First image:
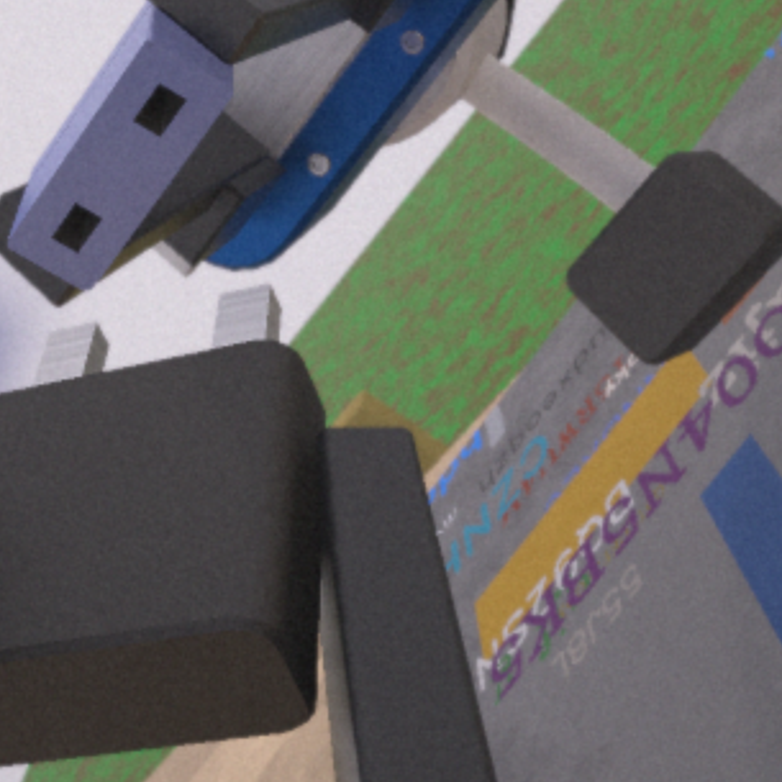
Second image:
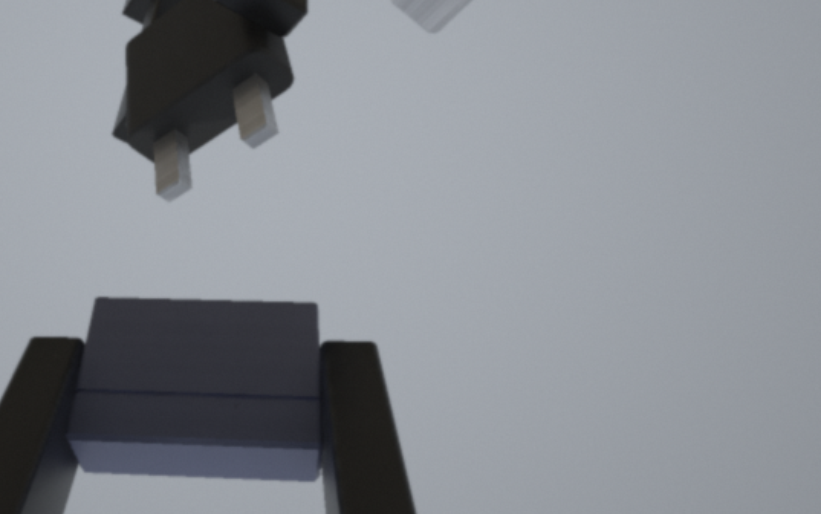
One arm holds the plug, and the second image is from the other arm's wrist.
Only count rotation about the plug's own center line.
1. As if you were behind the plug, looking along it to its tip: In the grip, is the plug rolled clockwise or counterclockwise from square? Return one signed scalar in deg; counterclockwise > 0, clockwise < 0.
+20

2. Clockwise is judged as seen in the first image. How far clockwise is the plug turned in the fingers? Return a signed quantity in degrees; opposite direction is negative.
-20

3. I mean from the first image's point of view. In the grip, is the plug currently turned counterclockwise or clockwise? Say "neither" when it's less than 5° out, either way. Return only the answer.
counterclockwise
